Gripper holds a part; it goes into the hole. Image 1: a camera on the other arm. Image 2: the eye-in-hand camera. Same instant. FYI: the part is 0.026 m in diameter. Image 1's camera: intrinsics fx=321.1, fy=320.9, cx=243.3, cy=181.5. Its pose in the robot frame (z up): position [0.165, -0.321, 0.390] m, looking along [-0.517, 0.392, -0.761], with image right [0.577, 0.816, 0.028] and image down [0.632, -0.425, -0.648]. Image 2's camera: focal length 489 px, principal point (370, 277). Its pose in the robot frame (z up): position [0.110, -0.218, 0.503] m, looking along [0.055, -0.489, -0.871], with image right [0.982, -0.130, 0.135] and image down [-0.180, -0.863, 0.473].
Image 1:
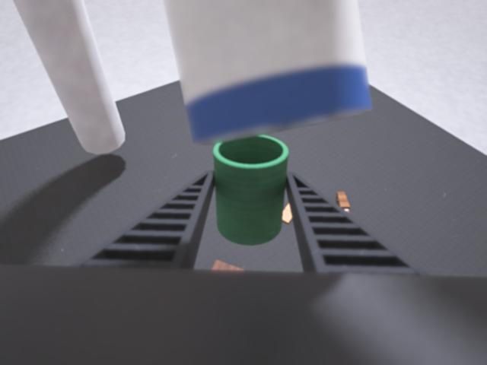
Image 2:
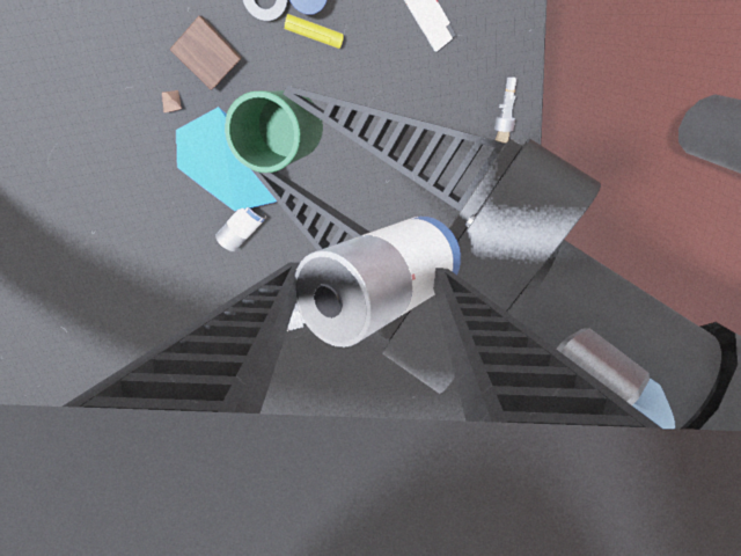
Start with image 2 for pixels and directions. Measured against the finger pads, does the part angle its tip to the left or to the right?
right
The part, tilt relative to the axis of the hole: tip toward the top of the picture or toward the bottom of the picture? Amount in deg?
down, 1°
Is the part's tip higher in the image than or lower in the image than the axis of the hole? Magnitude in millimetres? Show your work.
Tip at (425, 254), hole at (261, 133)
Gap along the axis ≈ 41.3 mm
Pushed straight in, it lands at (430, 222)
Its miss has a component of 85.3 px toward the bottom of the picture
Scale that way ≈ 2.44 px/mm
Offset = 85.3 / 2.44 = 35.0 mm
Answer: lower, 35.0 mm
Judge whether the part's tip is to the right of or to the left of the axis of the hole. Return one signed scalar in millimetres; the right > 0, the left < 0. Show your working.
Tip at (425, 254), hole at (261, 133)
Gap along the axis ≈ 41.3 mm
Pushed straight in, it lands at (430, 222)
Its miss has a component of 167.1 px to the right
Scale that way ≈ 2.39 px/mm
Offset = 167.1 / 2.39 = 69.9 mm
Answer: +69.9
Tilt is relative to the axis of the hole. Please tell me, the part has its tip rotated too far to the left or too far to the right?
Too far to the right.
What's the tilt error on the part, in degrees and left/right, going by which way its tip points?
27° right
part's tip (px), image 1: (279, 130)
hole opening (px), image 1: (250, 148)
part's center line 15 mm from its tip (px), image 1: (261, 26)
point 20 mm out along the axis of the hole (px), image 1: (251, 102)
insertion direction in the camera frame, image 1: [-0.01, 0.85, 0.53]
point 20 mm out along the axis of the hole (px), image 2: (242, 137)
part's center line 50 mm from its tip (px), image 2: (329, 300)
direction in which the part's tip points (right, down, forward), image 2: [0.58, -0.27, 0.76]
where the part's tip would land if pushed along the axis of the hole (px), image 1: (267, 307)
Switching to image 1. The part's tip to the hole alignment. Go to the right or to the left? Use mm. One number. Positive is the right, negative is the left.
-6.3
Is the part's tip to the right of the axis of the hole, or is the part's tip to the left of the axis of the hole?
right
